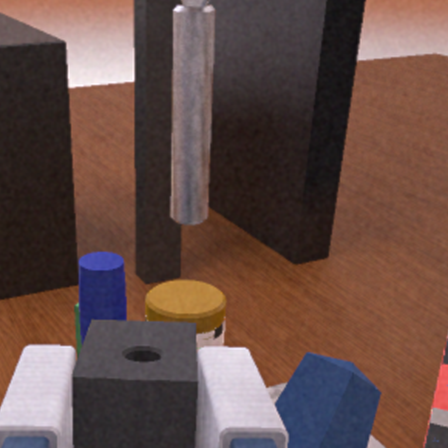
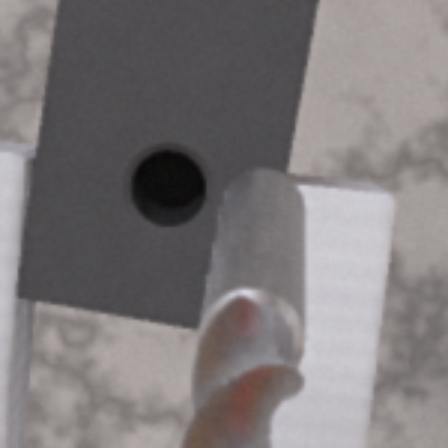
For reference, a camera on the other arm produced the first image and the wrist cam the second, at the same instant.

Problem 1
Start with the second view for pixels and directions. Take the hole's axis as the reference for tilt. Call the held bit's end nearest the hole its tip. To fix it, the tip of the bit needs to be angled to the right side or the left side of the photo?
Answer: It needs to be angled to the left side.
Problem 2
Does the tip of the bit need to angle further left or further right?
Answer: Further left
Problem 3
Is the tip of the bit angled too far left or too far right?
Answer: Too far right
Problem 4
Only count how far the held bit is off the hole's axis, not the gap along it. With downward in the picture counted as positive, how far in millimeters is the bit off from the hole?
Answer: -0.7 mm
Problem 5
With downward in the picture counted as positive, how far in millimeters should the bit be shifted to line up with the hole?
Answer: +0.7 mm
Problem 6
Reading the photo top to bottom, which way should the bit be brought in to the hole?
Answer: Toward the bottom
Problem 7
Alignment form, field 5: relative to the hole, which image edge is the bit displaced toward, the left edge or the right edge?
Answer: Right edge
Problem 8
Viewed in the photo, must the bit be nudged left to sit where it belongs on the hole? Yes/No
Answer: Yes
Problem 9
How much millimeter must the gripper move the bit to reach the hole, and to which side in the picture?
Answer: 8.3 mm to the left
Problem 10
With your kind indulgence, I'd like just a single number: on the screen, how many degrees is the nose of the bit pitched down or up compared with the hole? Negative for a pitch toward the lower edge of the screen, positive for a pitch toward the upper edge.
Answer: +8°
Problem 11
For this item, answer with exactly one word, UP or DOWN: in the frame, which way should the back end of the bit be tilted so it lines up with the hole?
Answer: UP
